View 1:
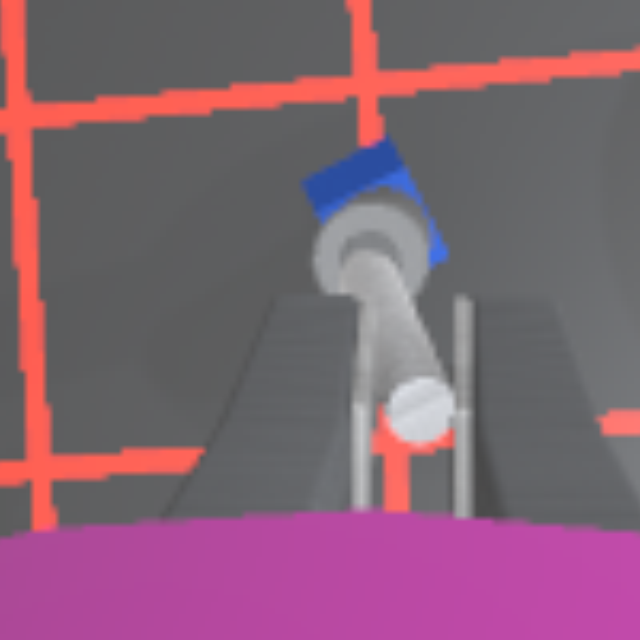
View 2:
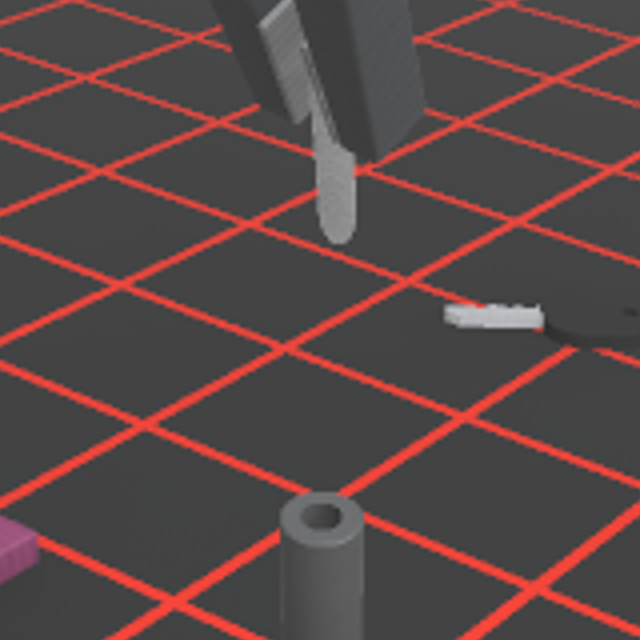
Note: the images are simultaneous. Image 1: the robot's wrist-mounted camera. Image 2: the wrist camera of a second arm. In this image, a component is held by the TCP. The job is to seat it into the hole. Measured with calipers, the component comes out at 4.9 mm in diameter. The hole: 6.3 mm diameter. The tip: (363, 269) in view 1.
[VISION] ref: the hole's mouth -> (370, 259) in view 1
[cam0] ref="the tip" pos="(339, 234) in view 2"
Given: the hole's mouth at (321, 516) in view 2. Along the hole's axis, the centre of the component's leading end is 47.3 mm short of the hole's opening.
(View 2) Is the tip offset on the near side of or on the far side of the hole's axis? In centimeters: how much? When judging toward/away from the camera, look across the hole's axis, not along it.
0.10 cm to the far side
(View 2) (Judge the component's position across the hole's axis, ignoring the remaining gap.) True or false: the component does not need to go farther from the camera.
True
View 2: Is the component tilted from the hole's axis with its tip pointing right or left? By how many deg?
3 deg right
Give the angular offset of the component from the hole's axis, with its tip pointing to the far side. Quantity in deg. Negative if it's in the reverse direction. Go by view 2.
18
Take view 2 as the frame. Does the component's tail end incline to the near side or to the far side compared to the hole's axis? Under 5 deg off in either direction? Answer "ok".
Near side
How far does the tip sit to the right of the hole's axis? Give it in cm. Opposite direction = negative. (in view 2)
0.23
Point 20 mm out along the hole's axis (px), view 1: (363, 273)
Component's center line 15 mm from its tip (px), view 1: (390, 335)
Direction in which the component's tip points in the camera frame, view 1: [-0.16, -0.33, 0.93]
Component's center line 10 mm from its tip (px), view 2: (335, 183)
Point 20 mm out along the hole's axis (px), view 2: (321, 406)
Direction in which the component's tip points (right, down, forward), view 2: [0.02, 0.43, 0.90]
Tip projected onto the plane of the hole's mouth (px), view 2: (337, 512)
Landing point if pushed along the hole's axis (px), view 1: (380, 237)
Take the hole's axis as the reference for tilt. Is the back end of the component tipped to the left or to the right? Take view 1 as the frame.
right
